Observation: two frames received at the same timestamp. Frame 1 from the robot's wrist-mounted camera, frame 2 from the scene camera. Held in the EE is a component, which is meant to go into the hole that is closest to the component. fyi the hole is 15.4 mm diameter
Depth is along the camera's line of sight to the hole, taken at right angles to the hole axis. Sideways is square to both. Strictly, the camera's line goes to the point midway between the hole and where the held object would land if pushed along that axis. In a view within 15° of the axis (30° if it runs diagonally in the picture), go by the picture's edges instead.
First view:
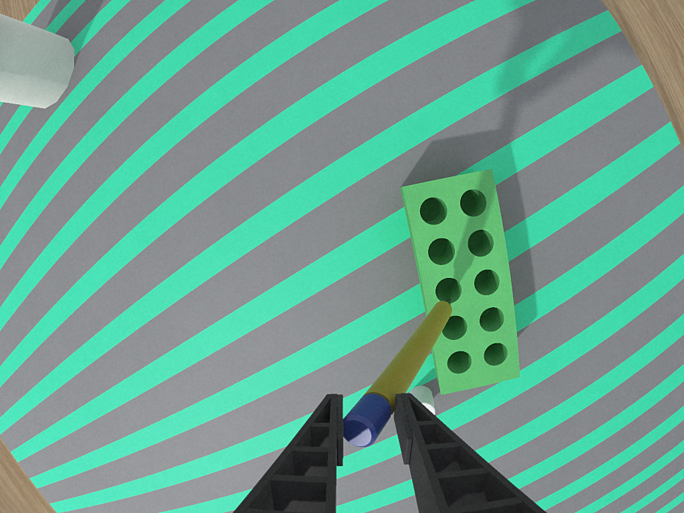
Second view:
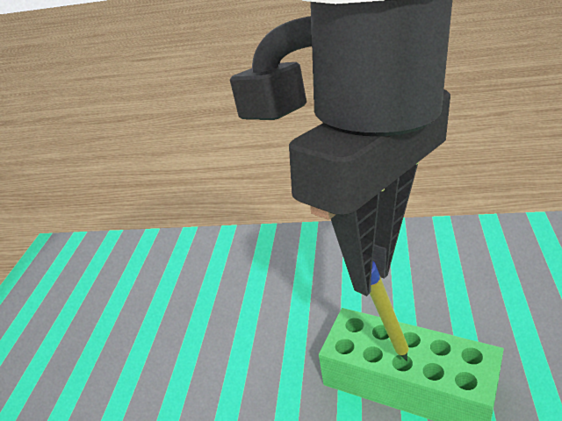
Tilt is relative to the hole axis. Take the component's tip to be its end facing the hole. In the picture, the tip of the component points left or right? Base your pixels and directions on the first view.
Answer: right
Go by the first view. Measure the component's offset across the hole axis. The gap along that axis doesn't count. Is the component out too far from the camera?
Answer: Yes
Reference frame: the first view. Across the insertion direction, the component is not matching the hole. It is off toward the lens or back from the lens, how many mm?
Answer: Back from the lens, 3 mm.
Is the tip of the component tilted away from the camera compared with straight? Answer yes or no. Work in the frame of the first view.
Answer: yes
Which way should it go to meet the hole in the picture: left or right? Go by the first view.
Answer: Right
